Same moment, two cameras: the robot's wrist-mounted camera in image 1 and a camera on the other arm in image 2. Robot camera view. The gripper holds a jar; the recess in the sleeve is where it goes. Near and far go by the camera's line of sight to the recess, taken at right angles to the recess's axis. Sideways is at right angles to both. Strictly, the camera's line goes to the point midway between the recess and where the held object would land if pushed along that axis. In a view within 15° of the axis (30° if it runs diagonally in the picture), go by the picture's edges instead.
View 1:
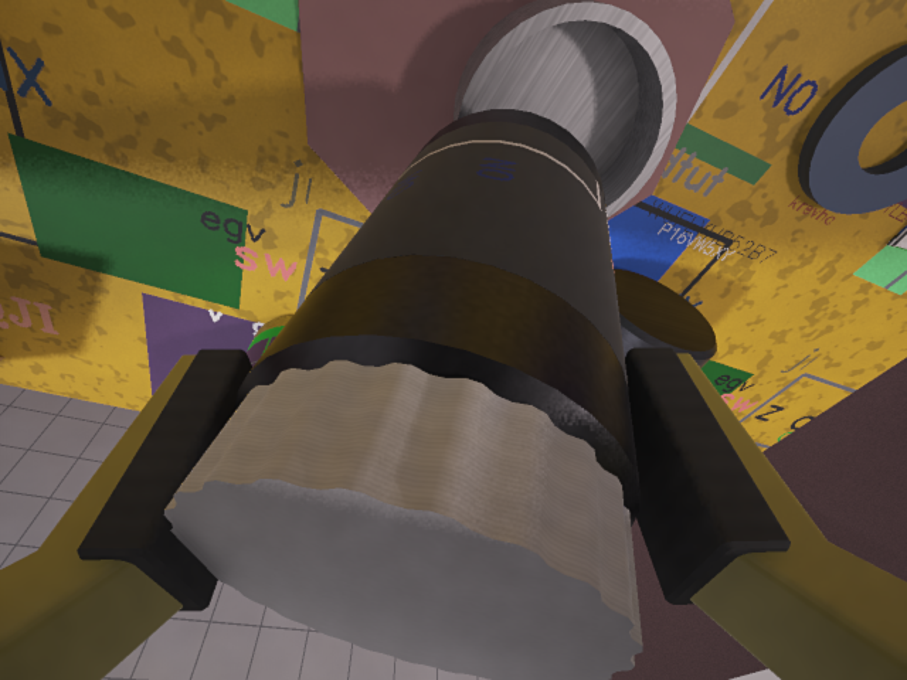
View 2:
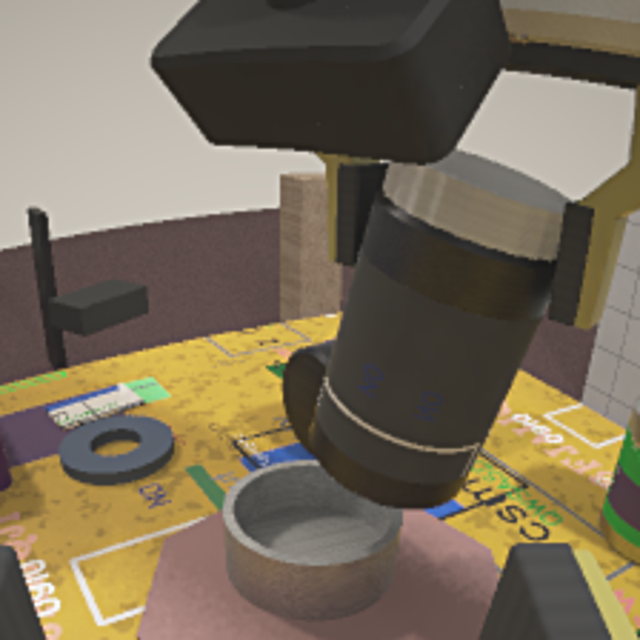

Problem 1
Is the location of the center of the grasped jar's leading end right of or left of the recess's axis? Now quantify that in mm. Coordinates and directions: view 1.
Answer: Left, 22.2 mm
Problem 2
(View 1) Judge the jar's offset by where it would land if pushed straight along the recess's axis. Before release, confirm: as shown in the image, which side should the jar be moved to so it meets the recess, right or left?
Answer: Right
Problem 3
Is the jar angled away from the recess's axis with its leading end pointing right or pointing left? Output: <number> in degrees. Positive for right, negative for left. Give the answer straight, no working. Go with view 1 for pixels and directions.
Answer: 12
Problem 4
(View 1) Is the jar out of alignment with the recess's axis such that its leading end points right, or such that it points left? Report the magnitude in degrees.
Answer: Right, 12 degrees
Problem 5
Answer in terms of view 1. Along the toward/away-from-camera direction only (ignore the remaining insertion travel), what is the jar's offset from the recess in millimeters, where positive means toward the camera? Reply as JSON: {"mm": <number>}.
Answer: {"mm": -1.2}
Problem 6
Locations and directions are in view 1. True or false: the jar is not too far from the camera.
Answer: False
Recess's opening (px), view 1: (563, 138)
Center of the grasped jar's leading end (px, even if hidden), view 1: (500, 214)
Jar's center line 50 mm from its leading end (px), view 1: (464, 341)
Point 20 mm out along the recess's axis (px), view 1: (581, 164)
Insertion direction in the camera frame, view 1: [-0.02, -0.67, 0.75]
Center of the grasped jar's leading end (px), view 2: (386, 457)
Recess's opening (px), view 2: (313, 506)
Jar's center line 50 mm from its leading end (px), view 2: (439, 317)
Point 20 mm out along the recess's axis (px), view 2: (315, 454)
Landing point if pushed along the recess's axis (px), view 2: (380, 511)
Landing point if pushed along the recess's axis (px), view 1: (492, 183)
